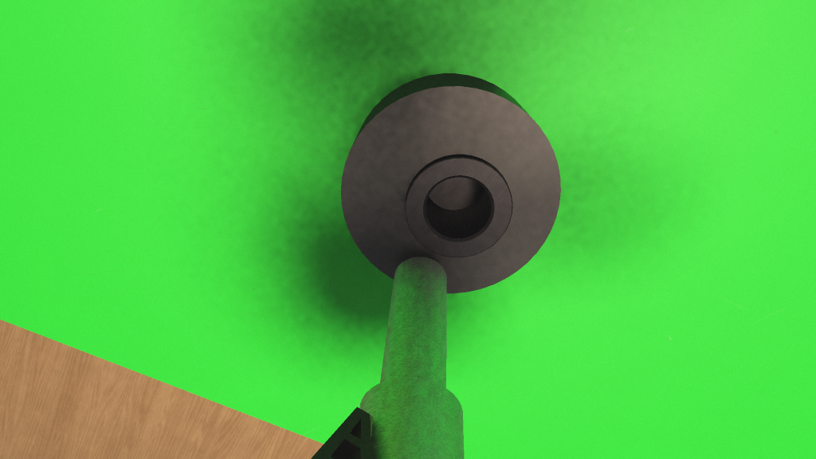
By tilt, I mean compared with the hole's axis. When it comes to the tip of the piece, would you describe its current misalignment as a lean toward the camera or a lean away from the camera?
Toward
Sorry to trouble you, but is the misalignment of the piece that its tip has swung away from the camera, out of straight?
No
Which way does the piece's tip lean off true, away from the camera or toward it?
Toward
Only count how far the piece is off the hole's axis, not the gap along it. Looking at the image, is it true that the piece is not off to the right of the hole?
Yes
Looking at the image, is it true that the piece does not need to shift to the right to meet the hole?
No
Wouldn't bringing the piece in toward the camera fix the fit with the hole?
Yes
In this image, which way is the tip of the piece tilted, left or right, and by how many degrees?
Right, 2.9 degrees
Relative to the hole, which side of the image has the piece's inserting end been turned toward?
Right
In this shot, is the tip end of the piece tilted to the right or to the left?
It's tilted to the right.
